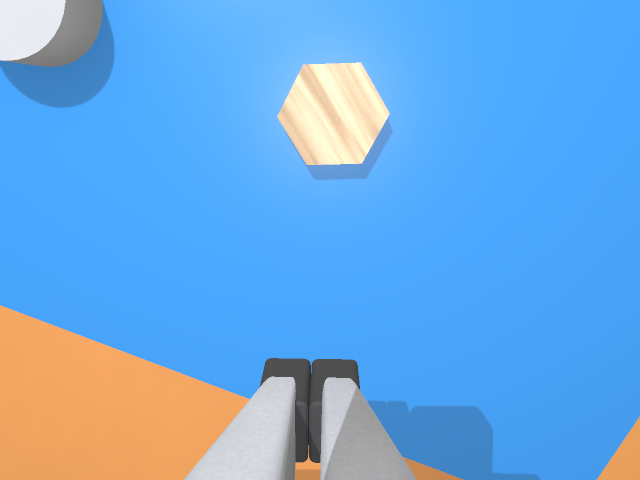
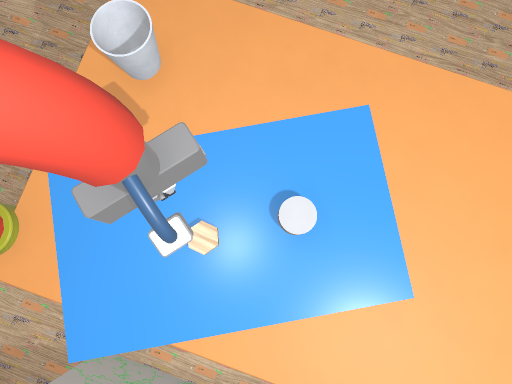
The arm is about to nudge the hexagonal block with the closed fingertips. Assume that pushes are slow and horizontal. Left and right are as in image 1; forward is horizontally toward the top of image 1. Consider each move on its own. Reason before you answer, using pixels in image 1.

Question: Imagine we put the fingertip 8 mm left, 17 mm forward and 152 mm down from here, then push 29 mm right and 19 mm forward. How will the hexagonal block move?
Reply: Center of mass: [333, 114]
Path: [306, 194] to [363, 157]
Looking along the push, its line passes 26 mm right of the center of mass.
Pushing on the right turns it counterclockwise.
Answer: It slides, and turns counterclockwise by about 15° (seen from above).

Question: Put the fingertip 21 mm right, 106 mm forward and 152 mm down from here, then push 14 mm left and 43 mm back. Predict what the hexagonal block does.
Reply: Center of mass: [333, 114]
Path: [367, 6] to [336, 101]
The line of the push goes through the center of mass.
That leaves almost no lever to turn it.
Answer: It slides along with almost no turn.

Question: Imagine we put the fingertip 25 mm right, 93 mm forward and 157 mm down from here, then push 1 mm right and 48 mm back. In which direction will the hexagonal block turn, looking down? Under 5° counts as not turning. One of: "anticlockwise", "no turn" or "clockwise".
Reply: Center of mass: [333, 114]
Path: [374, 37] to [374, 140]
Looking along the push, its line passes 21 mm left of the center of mass.
Pushing on the left turns it clockwise.
Answer: clockwise

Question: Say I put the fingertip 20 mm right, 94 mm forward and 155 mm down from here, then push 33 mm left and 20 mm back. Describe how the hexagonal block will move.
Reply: Center of mass: [333, 114]
Path: [363, 35] to [295, 79]
Looking along the push, its line passes 24 mm right of the center of mass.
Pushing on the right turns it counterclockwise.
Answer: It slides, and turns counterclockwise by about 30° (seen from above).

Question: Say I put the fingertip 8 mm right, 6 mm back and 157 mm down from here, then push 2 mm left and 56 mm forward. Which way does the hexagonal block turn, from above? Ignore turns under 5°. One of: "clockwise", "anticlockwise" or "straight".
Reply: Center of mass: [333, 114]
Path: [335, 236] to [333, 130]
The line of the push goes through the center of mass.
That leaves almost no lever to turn it.
Answer: straight
